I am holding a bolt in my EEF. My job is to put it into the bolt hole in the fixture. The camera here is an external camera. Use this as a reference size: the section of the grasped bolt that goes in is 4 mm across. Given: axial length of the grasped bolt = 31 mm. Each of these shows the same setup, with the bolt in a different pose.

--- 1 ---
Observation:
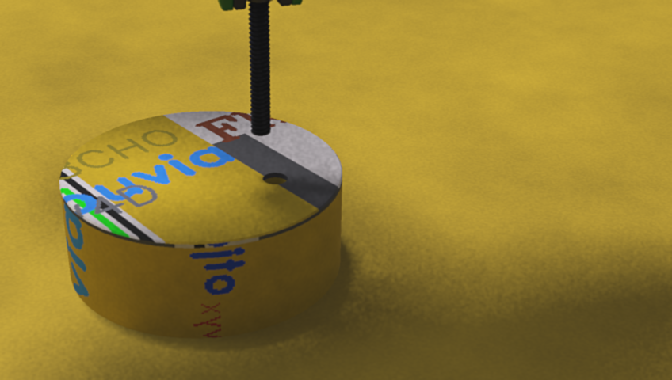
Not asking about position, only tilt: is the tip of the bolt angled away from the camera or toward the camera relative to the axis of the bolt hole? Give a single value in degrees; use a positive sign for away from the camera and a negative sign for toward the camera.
0
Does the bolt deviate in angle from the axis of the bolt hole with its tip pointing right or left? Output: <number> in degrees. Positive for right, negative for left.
0
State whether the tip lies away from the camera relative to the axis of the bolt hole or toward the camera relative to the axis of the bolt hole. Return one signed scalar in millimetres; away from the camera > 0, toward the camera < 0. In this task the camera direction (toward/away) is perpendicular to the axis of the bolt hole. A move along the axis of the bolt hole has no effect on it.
0.9
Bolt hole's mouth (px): (275,178)
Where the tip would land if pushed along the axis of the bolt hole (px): (261,176)

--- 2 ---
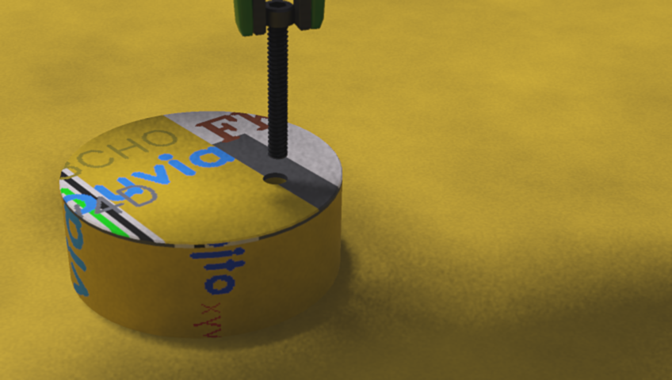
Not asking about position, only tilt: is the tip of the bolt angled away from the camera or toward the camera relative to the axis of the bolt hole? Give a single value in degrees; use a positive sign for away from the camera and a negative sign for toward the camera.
0
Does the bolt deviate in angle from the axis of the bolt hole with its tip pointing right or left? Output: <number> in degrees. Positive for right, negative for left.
0
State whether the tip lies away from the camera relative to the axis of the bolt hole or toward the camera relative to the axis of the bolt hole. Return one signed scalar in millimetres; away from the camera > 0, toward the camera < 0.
-1.6
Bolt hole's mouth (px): (275,178)
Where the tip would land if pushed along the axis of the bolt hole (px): (278,182)

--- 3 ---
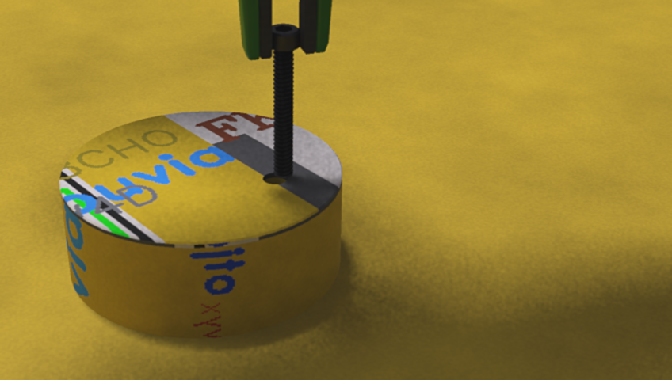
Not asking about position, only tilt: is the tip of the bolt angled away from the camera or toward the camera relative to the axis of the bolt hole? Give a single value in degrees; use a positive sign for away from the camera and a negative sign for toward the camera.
1
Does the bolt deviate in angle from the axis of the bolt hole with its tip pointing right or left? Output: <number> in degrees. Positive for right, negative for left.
0
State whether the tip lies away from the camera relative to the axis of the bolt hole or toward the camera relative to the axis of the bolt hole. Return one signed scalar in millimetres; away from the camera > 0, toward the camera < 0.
0.5
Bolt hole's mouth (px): (275,178)
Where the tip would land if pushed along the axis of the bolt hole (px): (283,177)

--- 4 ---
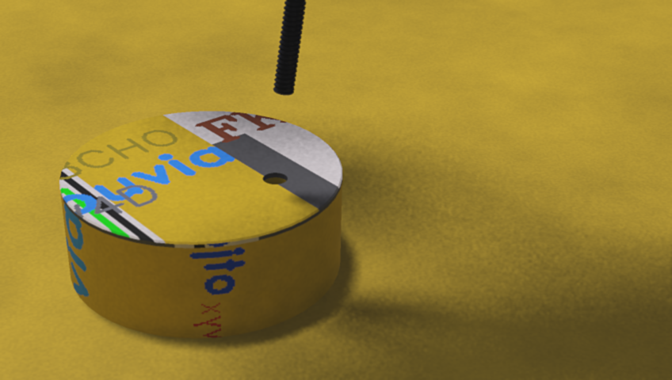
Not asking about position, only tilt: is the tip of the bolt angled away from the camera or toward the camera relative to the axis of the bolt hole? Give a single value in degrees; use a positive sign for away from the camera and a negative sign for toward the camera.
-3
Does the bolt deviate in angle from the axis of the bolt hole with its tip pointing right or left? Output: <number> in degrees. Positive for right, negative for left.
-7
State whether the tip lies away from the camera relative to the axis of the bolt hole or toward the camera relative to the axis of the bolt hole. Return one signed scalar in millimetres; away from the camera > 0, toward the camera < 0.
-5.5
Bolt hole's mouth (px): (275,178)
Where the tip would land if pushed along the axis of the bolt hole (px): (283,191)

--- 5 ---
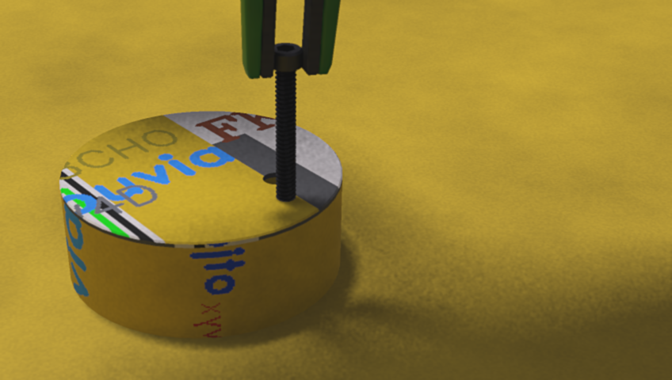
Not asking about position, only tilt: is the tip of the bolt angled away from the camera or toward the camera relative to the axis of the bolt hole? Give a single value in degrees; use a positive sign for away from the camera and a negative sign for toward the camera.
0
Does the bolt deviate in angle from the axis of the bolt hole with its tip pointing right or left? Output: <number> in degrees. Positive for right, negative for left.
0
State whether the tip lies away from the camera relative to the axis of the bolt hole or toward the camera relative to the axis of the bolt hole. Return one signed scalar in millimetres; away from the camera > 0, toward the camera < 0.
-8.0
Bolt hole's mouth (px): (275,178)
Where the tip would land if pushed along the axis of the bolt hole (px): (285,198)

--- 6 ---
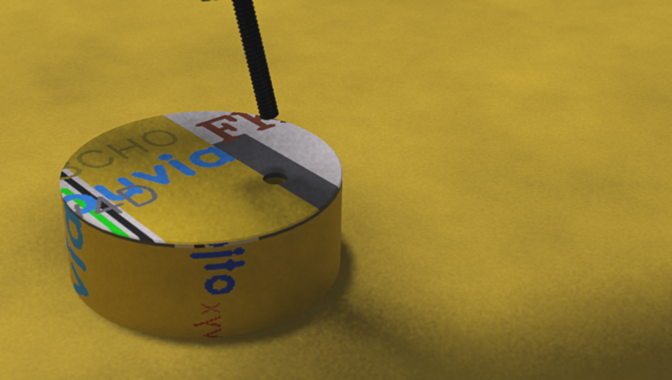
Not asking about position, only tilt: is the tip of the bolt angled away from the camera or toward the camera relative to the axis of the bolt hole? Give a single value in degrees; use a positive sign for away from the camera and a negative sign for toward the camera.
3
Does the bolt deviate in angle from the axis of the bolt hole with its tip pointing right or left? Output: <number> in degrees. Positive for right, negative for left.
11
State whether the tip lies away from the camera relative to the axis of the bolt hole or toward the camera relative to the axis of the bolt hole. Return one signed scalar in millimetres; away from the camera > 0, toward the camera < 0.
4.6
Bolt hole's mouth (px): (275,178)
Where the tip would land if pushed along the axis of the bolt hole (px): (270,167)

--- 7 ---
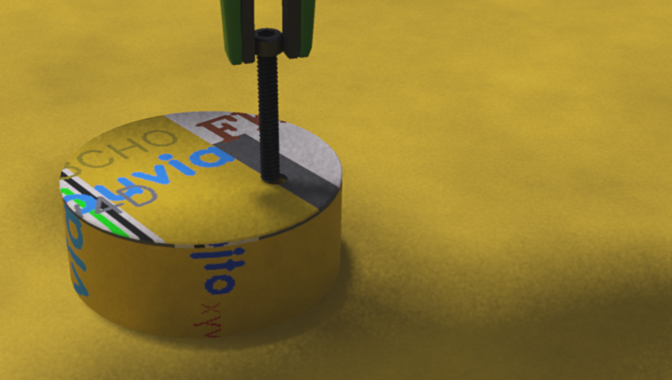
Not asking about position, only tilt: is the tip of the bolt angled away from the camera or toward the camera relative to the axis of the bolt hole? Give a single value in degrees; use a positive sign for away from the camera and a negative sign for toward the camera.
2
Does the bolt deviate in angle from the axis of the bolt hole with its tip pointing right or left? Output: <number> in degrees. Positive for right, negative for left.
1
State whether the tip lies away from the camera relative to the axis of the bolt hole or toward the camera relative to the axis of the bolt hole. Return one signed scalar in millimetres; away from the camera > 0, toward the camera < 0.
-0.6
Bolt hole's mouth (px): (275,178)
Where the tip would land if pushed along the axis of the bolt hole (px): (270,179)

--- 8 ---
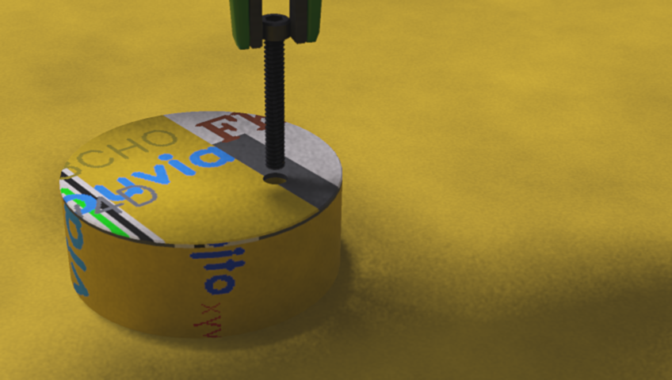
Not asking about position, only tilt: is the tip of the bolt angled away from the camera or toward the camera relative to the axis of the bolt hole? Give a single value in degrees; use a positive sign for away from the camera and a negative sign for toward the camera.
0
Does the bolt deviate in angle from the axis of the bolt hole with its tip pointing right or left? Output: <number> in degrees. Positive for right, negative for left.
0
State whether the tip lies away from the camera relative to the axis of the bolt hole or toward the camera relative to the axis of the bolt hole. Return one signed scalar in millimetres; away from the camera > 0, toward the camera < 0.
0.0
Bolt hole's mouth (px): (275,178)
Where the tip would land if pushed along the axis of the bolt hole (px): (275,178)
